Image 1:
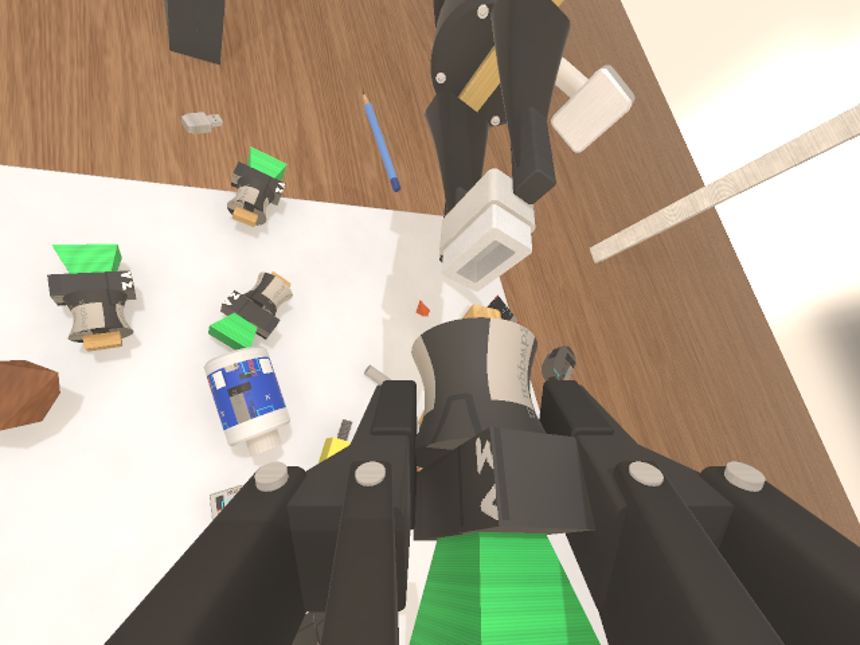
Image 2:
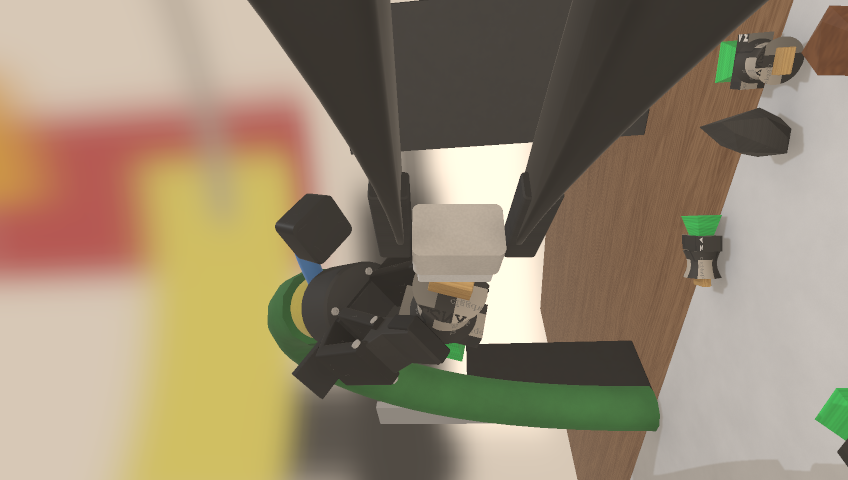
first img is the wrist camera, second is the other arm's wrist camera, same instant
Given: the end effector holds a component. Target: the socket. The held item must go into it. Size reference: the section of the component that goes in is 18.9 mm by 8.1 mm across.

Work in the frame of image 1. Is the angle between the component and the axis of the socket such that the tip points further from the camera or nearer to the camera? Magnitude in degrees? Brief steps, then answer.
If it were straight, the component would be seen about 58° from end-on
It's seen about 57° from end-on
Its back end leans 58 - 57 = 1° nearer to the camera, so its tip points further from the camera
Answer: further, 1°
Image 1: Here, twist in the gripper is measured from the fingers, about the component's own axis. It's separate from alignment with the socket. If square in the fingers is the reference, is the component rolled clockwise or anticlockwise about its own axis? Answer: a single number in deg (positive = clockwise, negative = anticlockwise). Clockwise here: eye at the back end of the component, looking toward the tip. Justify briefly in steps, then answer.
Across its tip, its midline runs from (458, 322) to (483, 327)
Square in the fingers, that would run from (457, 324) to (484, 324)
So it's rolled about 20° clockwise
Answer: +20
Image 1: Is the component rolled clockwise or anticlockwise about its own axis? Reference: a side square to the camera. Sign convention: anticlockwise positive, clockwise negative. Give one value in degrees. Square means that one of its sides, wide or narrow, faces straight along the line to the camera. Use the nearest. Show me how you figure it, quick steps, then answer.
Across its tip, its midline runs from (458, 322) to (483, 327)
Square to the camera, that would run from (457, 325) to (485, 323)
So it's rolled about 28° clockwise
Answer: -28
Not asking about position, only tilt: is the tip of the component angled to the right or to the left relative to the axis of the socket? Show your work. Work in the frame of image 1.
Tip at (471, 324)
50 mm back along its center line: (486, 525)
If it were straight, that would be at (465, 525)
The difference has a component of 21.5 px to the right
At about 4.83 px/mm, that's 21.5 / 4.83 = 4.5 mm
Its back end leans asin(4.5 / 50) = 5° that way, so its tip points to the left
Answer: left
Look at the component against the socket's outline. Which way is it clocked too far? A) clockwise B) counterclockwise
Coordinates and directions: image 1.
B
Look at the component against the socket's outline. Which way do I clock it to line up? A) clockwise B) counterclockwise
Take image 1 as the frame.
A
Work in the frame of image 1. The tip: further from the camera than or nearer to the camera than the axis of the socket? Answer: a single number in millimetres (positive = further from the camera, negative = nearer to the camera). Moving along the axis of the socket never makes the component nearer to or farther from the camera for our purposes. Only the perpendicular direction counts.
-1.7
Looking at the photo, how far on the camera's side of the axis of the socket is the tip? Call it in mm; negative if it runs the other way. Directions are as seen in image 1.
+1.7
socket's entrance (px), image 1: (484, 263)
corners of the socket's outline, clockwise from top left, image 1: (455, 272), (494, 239), (516, 252), (475, 283)
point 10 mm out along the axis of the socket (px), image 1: (484, 287)
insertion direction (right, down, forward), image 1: [0.09, -0.84, 0.53]
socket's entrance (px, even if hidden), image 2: (454, 262)
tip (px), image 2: (452, 278)
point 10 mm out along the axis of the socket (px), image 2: (452, 272)
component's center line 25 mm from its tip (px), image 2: (446, 301)
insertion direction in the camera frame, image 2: [0.00, -0.47, -0.88]
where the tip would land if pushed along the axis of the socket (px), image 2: (456, 252)
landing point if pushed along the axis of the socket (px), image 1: (473, 259)
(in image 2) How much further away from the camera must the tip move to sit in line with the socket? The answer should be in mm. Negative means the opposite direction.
-3.9
